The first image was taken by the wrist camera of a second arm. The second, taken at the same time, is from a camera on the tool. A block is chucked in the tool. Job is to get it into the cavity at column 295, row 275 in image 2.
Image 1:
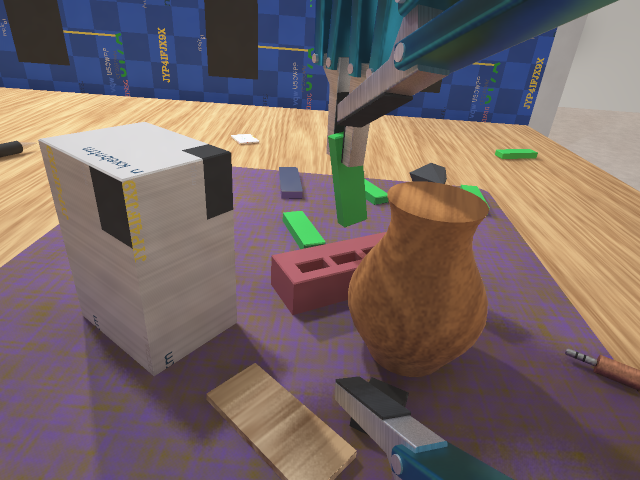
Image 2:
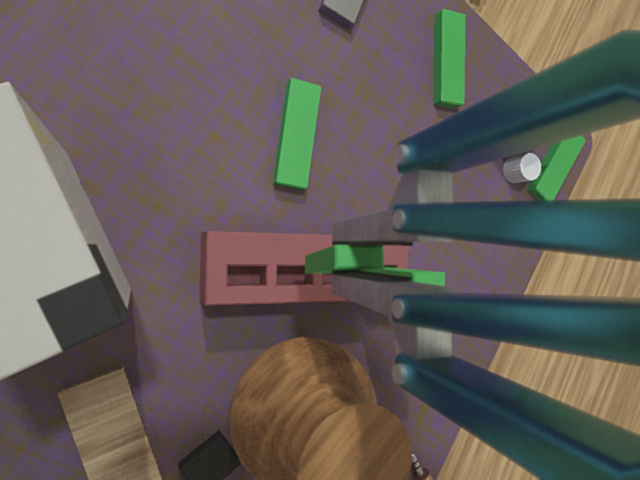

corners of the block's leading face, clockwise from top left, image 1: [339, 224], [360, 216], [365, 220], [344, 227]
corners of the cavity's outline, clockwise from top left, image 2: [277, 265], [313, 266], [313, 285], [277, 285]

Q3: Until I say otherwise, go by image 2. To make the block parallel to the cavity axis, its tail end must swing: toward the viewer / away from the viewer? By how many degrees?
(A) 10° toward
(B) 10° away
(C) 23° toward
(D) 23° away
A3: B

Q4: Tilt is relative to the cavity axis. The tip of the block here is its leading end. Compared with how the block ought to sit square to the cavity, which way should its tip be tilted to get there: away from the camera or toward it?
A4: Toward it

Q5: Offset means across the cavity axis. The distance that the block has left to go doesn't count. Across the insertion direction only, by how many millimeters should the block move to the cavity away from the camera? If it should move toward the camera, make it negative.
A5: -4.3 mm
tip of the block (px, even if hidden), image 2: [323, 264]
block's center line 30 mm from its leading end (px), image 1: [348, 173]
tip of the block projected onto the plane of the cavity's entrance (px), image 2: [307, 262]

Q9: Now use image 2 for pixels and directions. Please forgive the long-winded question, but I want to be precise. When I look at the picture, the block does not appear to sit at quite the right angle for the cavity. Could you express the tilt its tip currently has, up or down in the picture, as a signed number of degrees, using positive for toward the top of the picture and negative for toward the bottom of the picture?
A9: -4°

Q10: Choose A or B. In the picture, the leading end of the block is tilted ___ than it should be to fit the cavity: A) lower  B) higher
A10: A
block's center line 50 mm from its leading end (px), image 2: [358, 257]
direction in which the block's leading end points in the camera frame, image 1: [0.11, 0.87, 0.47]
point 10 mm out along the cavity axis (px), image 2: [303, 277]
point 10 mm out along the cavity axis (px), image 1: [348, 242]
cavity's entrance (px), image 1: [346, 257]
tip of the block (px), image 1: [352, 222]
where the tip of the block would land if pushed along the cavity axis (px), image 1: [349, 250]

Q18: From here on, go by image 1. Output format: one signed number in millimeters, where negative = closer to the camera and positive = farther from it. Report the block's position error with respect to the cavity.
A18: 7.8

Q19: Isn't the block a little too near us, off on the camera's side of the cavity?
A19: No
